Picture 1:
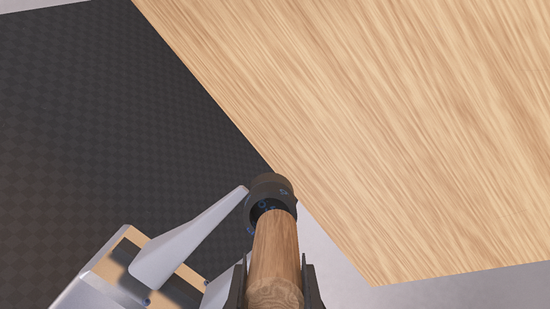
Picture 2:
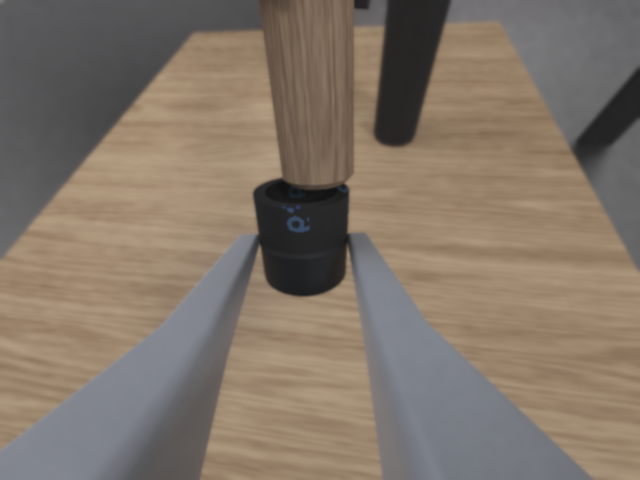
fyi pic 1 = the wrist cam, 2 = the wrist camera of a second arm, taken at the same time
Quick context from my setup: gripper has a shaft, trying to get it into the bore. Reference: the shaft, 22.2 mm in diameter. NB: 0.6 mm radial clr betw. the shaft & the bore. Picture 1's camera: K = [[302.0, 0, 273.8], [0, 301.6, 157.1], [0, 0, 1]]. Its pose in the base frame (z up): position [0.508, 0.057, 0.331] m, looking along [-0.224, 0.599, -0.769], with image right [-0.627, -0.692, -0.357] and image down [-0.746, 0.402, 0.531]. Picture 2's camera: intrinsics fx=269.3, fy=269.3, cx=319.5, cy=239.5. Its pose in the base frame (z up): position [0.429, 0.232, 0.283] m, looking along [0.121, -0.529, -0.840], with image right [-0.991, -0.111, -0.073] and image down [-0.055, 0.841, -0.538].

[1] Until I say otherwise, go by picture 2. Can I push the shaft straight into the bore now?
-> No. Tilt the shaft's tail end 3° right, pivoting on its tip. Move the shaft 5.4 mm left and 0.5 mm away from the camera. Then guide it straight in.
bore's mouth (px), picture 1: (270, 216)
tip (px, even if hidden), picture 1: (276, 226)
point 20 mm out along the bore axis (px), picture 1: (269, 236)
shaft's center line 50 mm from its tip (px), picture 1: (274, 285)
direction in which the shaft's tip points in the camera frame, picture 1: [0.03, -0.25, 0.97]
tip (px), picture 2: (318, 179)
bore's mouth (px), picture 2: (301, 189)
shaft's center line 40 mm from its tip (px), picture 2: (307, 17)
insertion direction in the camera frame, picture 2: [0.01, 0.86, 0.50]
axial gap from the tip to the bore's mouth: 3.2 mm
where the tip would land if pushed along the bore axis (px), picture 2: (318, 189)
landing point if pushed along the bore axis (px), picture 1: (276, 223)
